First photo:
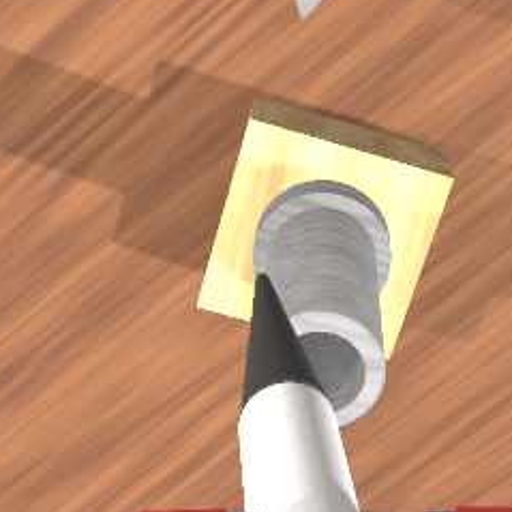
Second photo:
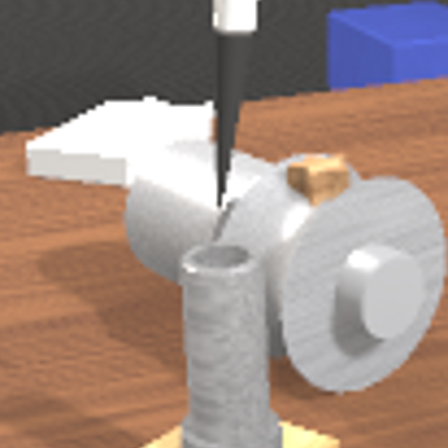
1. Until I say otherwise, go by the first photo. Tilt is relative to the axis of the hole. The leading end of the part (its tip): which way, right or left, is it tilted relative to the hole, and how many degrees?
Left, 6°

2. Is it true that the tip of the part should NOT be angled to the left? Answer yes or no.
yes

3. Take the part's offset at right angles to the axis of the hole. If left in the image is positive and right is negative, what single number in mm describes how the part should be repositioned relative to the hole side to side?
-6.4 mm

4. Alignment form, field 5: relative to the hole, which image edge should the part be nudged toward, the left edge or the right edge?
Right edge

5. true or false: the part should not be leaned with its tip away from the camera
true

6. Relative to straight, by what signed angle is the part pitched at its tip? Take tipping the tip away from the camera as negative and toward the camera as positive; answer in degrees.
-4°

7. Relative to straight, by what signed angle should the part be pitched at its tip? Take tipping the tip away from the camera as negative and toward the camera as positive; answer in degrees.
+4°

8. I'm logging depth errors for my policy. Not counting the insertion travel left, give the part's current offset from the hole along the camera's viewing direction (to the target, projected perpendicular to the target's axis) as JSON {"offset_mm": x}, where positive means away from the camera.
{"offset_mm": -11.9}

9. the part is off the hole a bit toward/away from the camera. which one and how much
toward, 11.9 mm
